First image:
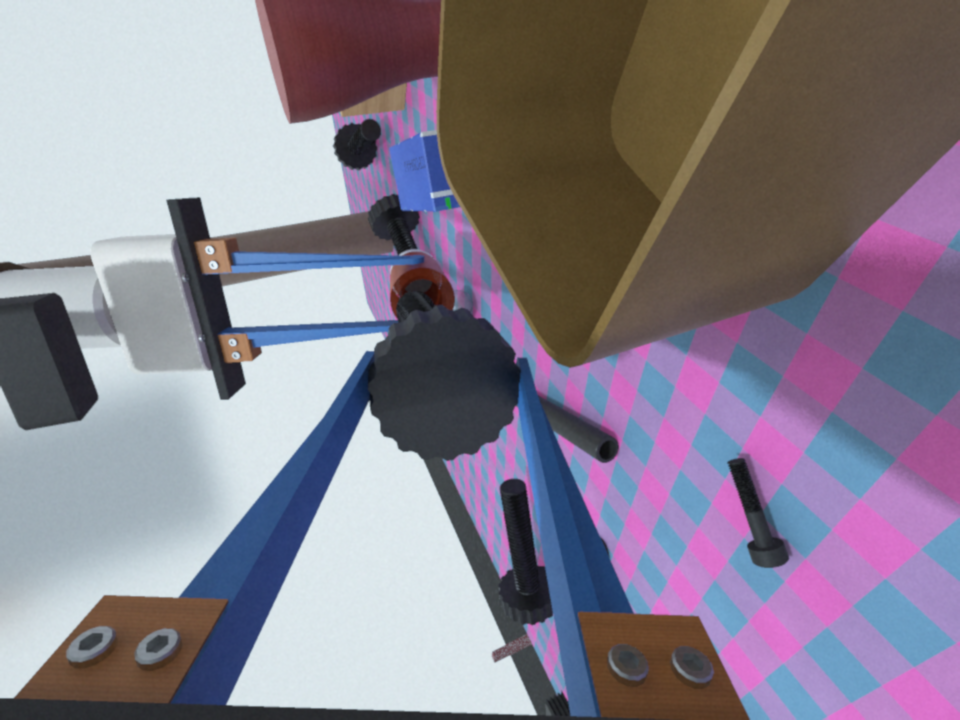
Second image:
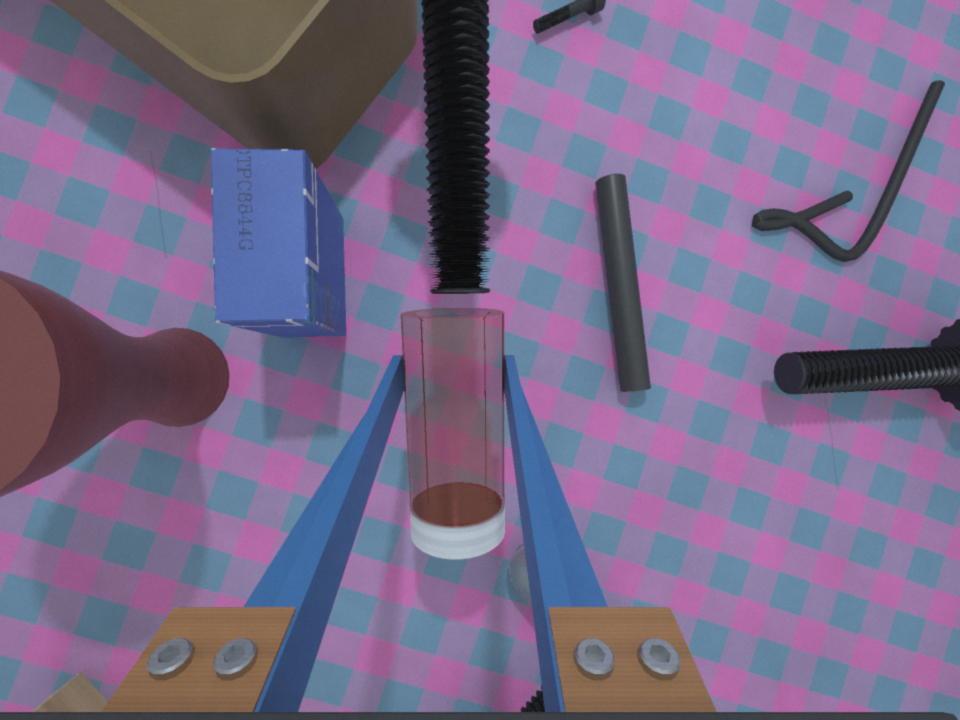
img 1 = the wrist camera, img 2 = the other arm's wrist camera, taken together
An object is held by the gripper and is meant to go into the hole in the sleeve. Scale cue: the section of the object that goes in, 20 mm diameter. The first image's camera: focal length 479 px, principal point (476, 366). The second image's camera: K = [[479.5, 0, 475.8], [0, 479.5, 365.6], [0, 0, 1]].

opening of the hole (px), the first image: (422, 300)
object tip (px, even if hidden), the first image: (414, 309)
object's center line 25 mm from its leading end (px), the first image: (419, 321)
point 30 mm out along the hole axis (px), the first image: (426, 313)
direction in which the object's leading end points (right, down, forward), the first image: [-0.21, -0.34, 0.92]
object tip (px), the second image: (460, 293)
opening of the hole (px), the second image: (452, 312)
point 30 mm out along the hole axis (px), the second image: (450, 218)
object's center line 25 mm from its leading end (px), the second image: (458, 212)
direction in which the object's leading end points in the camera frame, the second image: [0.01, 0.99, 0.17]
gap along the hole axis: 7 mm
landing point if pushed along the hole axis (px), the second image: (460, 314)
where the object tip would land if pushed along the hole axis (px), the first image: (414, 306)
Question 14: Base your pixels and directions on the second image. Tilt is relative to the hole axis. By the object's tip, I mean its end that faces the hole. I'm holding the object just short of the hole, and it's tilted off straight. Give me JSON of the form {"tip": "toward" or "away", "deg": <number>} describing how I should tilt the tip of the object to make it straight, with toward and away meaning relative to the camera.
{"tip": "away", "deg": 3}
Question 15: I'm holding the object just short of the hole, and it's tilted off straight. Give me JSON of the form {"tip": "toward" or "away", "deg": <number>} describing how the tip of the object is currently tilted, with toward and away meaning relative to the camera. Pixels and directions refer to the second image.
{"tip": "toward", "deg": 3}
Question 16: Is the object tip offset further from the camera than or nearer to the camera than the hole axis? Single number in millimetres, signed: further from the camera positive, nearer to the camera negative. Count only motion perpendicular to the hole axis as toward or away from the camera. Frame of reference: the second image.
-5
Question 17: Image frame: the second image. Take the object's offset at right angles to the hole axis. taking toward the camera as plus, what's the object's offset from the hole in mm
+5 mm
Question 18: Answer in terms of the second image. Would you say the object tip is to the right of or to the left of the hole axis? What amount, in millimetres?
3 mm right
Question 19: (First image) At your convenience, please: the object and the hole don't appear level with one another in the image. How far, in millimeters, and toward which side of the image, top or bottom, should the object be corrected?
Toward the top, 3 mm
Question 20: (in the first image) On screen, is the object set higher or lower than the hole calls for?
lower
